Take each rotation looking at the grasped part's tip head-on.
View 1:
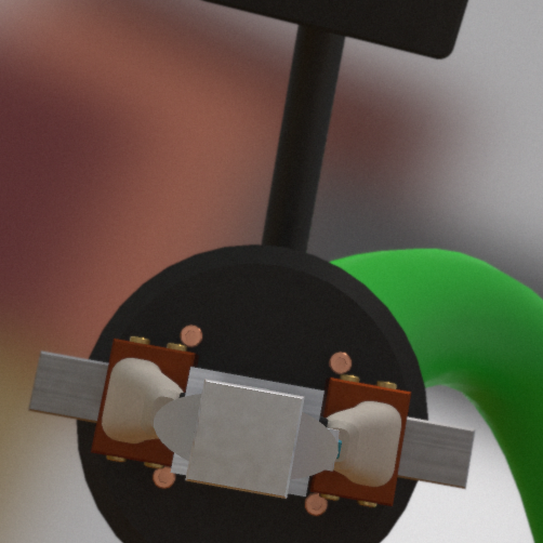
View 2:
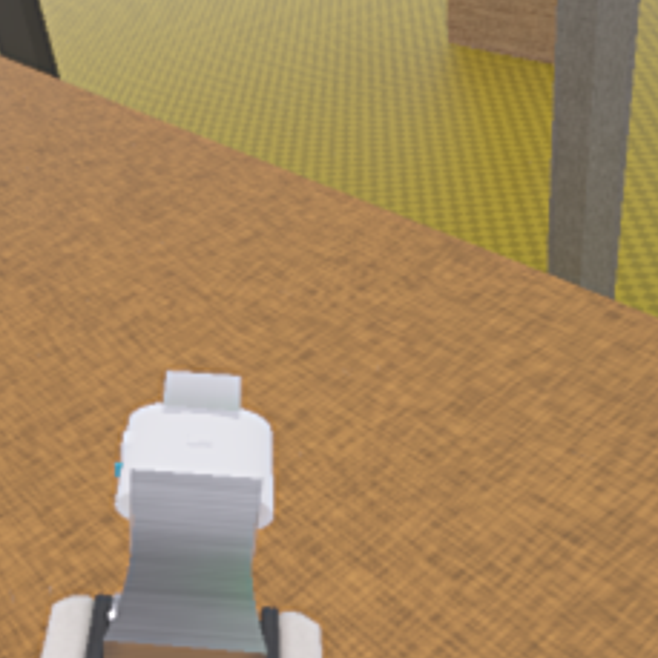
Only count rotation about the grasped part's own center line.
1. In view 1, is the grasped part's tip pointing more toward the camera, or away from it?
Toward
